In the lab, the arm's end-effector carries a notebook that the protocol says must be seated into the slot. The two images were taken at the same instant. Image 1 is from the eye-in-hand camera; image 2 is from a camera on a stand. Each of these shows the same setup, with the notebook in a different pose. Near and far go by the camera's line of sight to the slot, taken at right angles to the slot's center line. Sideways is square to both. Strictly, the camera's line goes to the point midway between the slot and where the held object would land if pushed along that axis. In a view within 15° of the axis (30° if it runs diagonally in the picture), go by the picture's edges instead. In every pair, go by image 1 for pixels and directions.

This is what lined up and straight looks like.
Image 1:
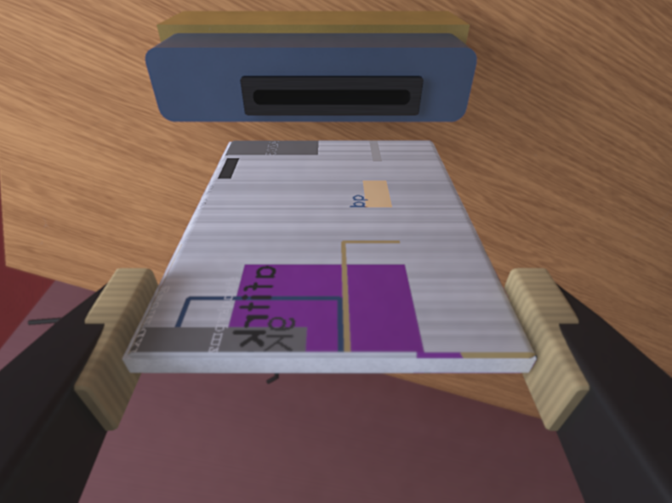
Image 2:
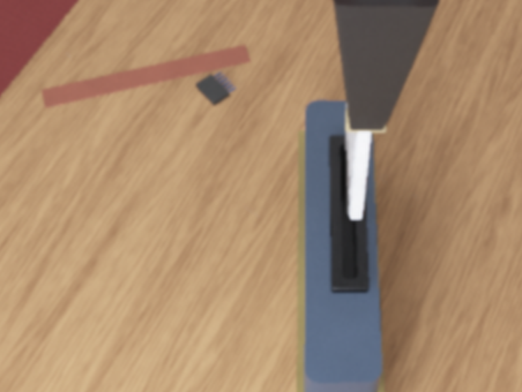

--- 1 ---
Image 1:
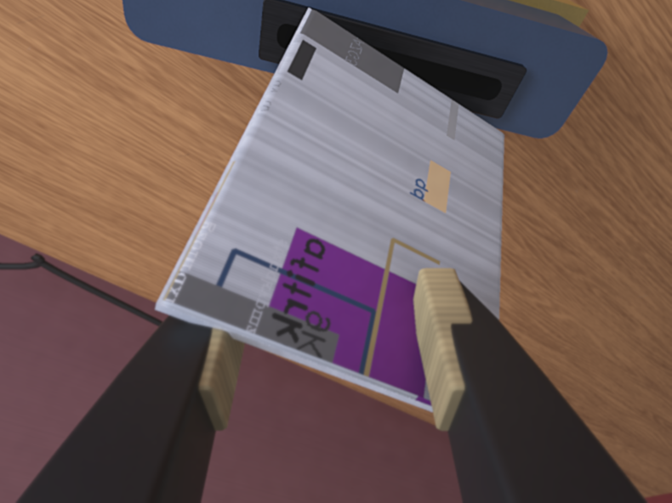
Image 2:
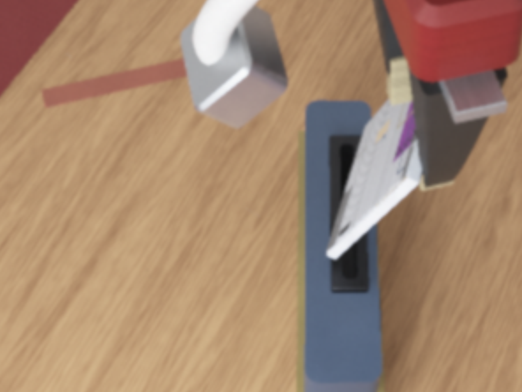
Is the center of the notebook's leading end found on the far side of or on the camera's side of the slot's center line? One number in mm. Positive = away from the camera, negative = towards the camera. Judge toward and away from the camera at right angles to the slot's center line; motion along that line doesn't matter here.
+5.3

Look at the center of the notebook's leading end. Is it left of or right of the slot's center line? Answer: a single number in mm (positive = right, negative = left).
+4.9

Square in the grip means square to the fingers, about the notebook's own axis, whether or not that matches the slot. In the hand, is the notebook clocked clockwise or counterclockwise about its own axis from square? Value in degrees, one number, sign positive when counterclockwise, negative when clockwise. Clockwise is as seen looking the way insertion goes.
-26
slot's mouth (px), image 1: (392, 63)
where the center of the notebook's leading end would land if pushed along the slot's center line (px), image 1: (408, 73)

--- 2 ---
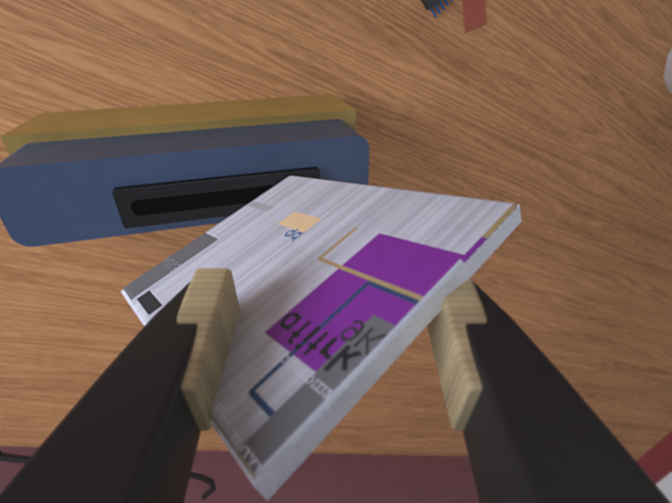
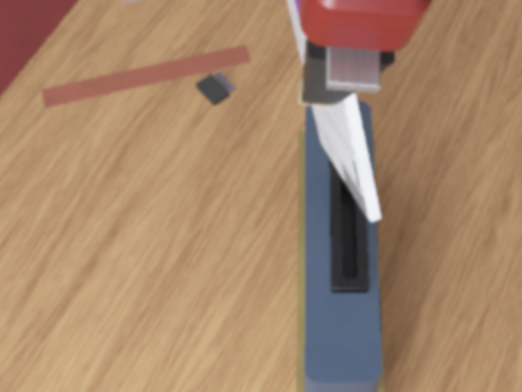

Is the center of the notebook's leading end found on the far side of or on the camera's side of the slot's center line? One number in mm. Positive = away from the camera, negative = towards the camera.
-0.8

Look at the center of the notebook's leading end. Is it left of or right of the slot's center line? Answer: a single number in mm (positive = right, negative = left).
-2.7

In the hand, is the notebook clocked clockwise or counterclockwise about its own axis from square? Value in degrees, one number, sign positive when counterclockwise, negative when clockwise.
+27
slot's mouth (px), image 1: (224, 198)
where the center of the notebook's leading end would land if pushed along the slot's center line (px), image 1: (218, 196)

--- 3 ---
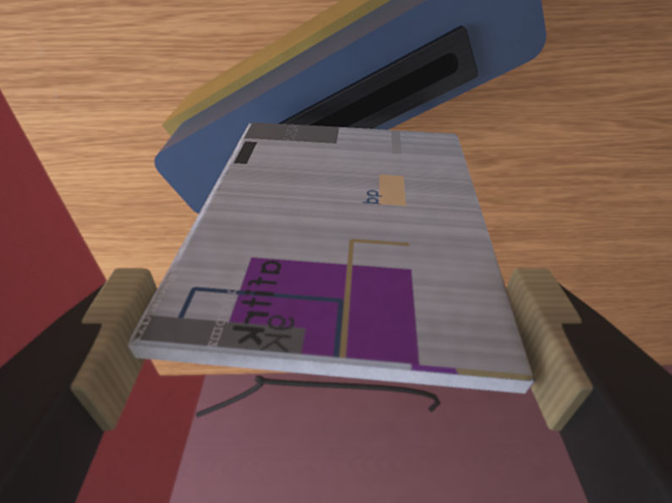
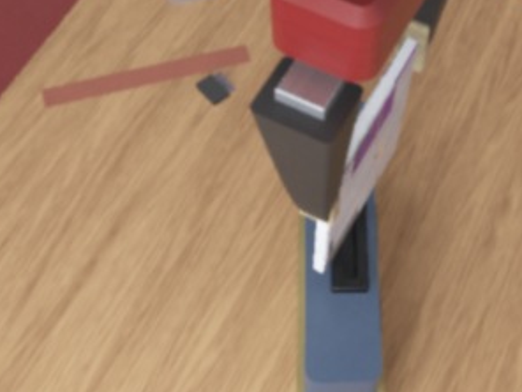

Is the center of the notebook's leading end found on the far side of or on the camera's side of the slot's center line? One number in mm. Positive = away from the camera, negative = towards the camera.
+4.9

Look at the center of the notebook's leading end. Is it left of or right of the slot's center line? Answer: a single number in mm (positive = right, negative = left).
-3.8

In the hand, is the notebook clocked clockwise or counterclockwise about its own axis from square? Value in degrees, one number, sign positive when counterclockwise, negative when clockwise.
-1
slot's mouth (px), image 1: (358, 110)
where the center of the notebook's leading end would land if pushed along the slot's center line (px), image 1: (351, 123)

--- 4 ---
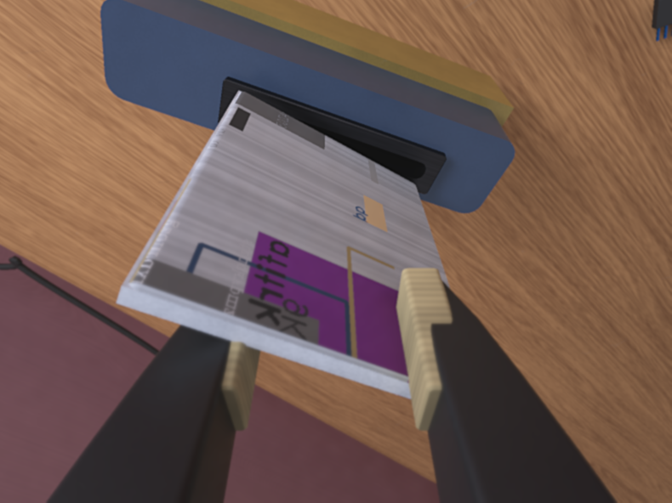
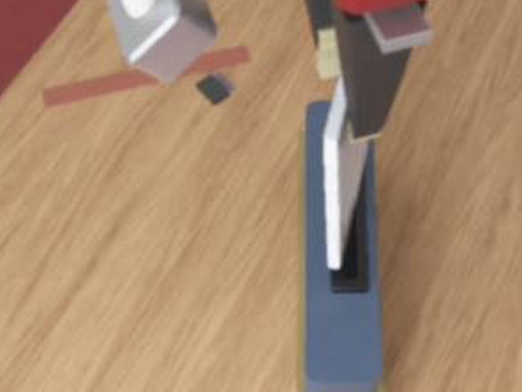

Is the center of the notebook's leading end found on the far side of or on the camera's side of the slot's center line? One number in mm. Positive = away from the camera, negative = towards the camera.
+0.1

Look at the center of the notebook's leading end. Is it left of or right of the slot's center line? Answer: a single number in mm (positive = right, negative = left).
+0.6

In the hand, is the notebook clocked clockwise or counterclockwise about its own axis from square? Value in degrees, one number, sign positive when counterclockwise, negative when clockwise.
-30
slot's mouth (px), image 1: (332, 141)
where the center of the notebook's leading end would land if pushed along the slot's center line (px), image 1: (333, 141)

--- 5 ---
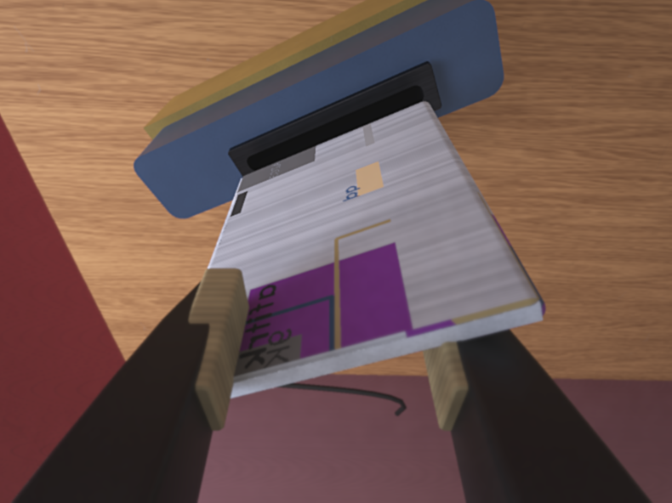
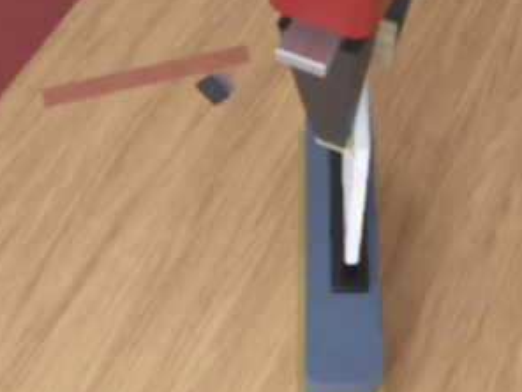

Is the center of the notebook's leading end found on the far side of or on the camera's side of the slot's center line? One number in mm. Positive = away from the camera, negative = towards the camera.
0.0

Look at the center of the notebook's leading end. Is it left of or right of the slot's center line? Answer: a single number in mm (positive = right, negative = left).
+0.2

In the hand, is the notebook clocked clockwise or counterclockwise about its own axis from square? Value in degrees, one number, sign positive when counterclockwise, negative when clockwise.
+24
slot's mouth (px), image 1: (330, 131)
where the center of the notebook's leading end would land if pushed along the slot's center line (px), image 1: (331, 131)
